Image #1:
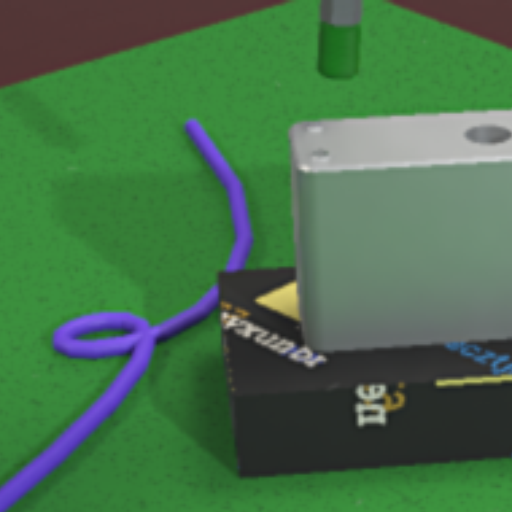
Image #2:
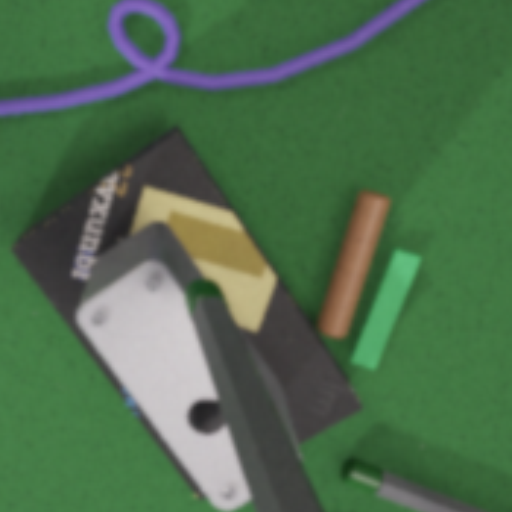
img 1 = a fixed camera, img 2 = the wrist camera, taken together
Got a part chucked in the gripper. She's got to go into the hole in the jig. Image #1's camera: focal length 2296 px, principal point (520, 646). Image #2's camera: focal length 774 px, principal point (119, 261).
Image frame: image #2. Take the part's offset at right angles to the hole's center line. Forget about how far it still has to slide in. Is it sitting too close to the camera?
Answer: Yes
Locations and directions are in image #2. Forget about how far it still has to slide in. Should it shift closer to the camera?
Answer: No
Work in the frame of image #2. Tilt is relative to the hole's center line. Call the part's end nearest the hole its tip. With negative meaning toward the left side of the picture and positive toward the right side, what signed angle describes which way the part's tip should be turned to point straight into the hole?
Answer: +6°
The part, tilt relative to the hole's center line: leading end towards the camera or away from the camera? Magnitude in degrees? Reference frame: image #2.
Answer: 3 degrees towards
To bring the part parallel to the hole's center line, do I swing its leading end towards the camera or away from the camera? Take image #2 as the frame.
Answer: Away
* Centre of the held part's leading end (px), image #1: (337, 75)
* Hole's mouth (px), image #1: (488, 134)
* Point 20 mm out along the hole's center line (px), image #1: (488, 47)
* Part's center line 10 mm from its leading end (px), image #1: (339, 31)
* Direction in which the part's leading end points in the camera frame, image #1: [-0.09, 0.86, 0.49]
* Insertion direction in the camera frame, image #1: [-0.01, 0.82, 0.57]
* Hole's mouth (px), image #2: (206, 416)
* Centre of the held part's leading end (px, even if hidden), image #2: (202, 294)
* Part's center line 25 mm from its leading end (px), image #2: (219, 337)
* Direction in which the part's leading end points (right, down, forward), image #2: [-0.04, -0.32, 0.95]
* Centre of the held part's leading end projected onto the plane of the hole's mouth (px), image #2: (201, 283)
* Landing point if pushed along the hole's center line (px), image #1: (338, 110)
